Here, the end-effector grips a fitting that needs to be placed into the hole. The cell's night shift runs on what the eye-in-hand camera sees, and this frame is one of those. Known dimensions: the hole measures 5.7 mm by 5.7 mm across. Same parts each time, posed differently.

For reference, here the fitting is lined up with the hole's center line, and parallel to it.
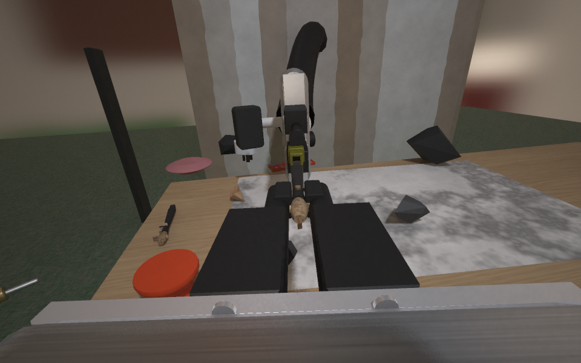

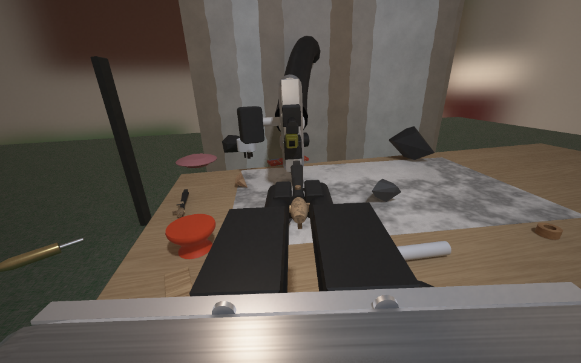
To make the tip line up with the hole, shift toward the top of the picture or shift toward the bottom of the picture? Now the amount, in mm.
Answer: 0.6 mm up
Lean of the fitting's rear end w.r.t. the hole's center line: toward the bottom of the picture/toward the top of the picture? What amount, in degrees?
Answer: 2.1° down
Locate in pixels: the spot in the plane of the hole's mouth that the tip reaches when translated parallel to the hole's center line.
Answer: (294, 144)
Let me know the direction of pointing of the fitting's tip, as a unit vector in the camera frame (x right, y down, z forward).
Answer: [0.01, -0.39, 0.92]

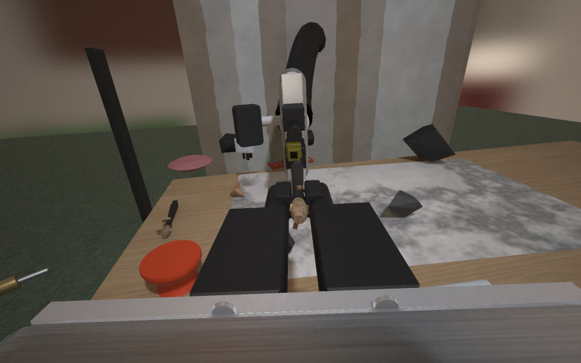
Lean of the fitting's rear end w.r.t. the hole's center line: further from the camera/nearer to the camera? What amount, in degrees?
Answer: 0.4° further
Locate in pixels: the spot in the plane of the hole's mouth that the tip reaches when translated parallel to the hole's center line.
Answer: (296, 155)
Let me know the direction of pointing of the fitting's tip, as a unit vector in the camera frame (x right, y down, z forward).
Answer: [0.01, -0.40, 0.92]
